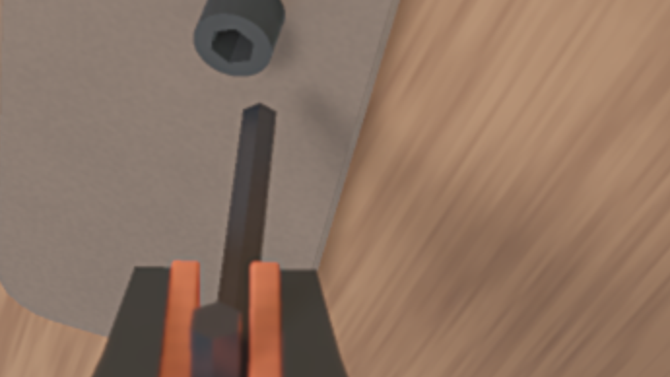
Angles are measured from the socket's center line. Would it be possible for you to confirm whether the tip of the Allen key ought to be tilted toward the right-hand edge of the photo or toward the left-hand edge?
It ought to be tilted toward the right-hand edge.
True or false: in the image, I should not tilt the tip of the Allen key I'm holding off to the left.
True
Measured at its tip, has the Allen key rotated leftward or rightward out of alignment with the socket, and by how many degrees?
Leftward, 7°
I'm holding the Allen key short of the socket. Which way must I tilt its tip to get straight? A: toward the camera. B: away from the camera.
A
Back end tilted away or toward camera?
toward
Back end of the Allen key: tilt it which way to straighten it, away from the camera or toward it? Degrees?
Away from the camera, 11°
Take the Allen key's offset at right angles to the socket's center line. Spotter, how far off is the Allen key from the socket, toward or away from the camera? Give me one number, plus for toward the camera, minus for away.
-1.8 mm
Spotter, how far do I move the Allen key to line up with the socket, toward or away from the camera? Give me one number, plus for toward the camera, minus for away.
+1.8 mm
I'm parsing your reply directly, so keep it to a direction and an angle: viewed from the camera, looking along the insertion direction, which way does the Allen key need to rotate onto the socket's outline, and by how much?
clockwise 10°
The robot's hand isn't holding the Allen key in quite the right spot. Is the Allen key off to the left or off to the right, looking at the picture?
It's off to the right.
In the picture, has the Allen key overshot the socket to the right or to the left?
It has overshot to the right.
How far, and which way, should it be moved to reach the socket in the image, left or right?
4.3 mm left
